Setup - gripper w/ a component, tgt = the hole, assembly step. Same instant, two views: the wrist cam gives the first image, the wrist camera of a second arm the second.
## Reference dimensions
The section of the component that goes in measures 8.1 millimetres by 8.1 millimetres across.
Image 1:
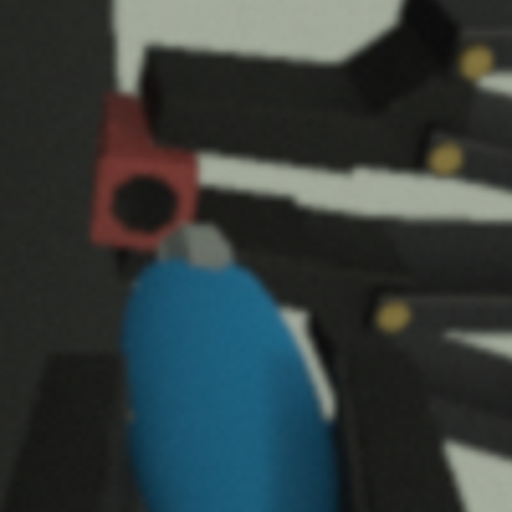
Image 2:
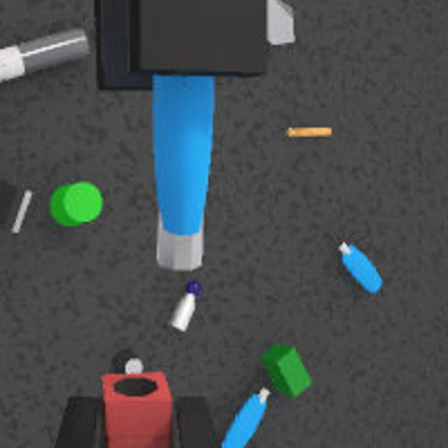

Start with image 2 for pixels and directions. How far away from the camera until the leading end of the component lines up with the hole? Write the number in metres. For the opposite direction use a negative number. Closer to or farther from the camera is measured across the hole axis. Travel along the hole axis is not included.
0.0033
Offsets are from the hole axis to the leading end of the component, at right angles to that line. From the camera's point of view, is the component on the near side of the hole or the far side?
The near side.
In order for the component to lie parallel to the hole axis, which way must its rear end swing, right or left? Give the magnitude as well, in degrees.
left, 1°
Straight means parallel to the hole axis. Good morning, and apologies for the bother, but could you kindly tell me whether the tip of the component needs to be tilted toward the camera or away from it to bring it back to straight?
Toward
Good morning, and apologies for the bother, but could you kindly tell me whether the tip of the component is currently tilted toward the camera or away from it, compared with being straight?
Away
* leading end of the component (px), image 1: (192, 253)
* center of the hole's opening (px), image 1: (144, 204)
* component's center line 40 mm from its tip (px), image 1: (234, 462)
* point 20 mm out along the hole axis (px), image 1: (146, 278)
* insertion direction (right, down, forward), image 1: [-0.08, -0.36, 0.93]
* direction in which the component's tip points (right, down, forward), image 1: [-0.14, -0.36, 0.92]
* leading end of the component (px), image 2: (179, 264)
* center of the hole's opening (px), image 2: (135, 386)
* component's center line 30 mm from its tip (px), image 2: (182, 104)
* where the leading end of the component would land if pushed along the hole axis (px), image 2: (177, 393)
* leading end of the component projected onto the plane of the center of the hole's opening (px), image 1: (184, 154)
